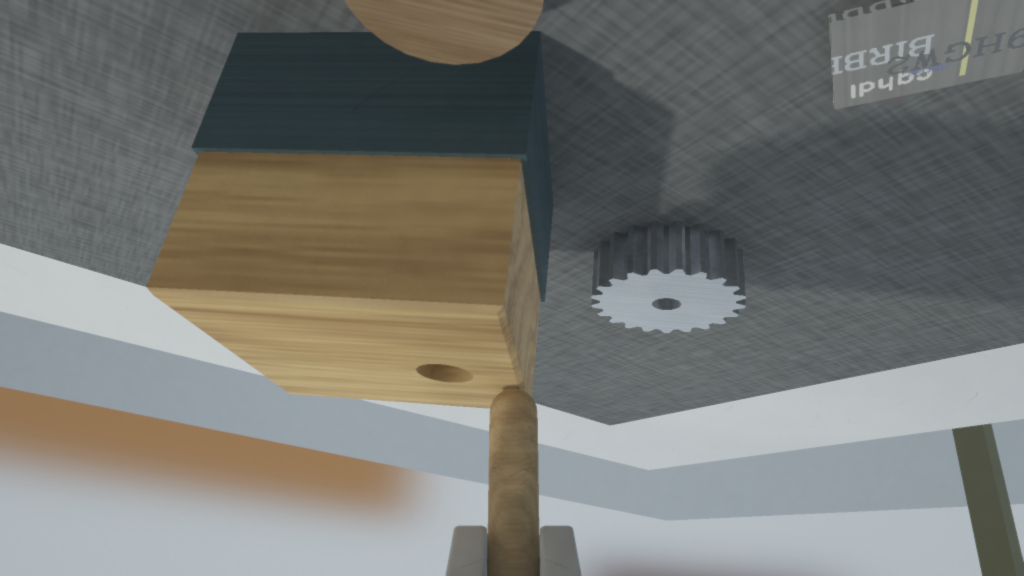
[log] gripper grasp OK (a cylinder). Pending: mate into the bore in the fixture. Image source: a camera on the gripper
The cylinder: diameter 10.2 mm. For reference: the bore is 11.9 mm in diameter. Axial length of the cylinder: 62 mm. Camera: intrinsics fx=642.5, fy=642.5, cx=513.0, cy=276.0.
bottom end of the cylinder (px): (513, 389)
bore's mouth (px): (444, 373)
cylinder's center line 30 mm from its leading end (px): (513, 541)
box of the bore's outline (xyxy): [416, 363, 473, 382]
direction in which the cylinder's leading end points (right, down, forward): [0.00, -0.91, 0.40]
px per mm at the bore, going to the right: 4.8

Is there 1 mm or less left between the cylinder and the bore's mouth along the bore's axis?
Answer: yes
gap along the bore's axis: 0.3 mm
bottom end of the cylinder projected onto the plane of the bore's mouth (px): (513, 388)

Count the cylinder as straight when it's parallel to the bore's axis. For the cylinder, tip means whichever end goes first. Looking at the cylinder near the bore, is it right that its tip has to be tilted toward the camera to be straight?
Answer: No

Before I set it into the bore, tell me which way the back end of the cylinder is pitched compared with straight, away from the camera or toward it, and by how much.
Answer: Away from the camera by 2°

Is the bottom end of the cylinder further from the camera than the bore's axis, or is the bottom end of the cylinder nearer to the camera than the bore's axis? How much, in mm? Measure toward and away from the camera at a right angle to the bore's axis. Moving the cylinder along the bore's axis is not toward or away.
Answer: further, 4.4 mm

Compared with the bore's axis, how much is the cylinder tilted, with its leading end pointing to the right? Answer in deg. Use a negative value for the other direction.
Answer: -6

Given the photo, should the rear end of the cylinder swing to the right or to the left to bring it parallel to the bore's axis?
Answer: left

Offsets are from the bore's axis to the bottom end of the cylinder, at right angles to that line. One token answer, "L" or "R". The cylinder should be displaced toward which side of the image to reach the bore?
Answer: L

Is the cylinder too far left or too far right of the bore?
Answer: right
